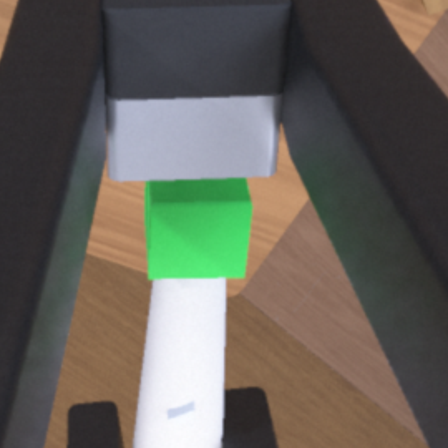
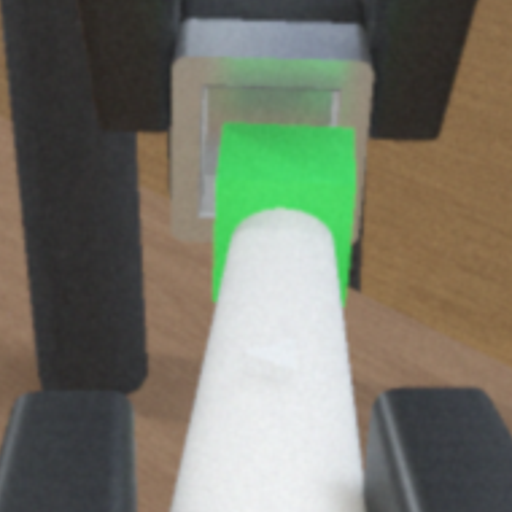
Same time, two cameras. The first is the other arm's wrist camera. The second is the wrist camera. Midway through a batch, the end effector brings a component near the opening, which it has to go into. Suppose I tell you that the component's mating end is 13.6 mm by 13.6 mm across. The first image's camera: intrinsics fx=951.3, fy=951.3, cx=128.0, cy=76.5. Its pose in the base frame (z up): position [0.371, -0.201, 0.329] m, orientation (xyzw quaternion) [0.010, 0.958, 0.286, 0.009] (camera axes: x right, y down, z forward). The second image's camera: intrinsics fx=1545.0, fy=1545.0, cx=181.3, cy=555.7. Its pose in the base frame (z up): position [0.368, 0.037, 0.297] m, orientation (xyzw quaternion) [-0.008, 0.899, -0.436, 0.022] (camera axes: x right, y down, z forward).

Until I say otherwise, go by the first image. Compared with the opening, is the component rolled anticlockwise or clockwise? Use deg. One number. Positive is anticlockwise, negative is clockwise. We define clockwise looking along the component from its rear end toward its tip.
0.0
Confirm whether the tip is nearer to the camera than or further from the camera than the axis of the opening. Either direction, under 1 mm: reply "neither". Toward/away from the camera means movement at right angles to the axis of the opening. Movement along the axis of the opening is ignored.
neither
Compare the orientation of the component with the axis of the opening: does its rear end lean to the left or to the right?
left
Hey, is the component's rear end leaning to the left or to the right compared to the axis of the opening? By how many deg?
left, 1.8°
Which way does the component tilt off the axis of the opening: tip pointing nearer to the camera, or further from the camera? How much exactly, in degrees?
nearer, 1.9°
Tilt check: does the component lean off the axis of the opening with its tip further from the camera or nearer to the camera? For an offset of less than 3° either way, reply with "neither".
neither
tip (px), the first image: [197, 170]
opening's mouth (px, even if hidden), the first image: [185, 129]
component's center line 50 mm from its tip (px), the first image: [180, 401]
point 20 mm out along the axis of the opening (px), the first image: [183, 242]
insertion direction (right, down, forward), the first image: [-0.01, -0.85, -0.53]
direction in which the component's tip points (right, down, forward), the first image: [0.02, -0.83, -0.56]
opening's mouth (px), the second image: [268, 154]
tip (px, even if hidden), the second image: [285, 182]
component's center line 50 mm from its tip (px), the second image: [272, 452]
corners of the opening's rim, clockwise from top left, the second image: [204, 88], [339, 92], [329, 218], [201, 213]
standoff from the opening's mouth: 7.1 mm
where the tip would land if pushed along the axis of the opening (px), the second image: [284, 156]
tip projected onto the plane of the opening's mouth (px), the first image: [199, 128]
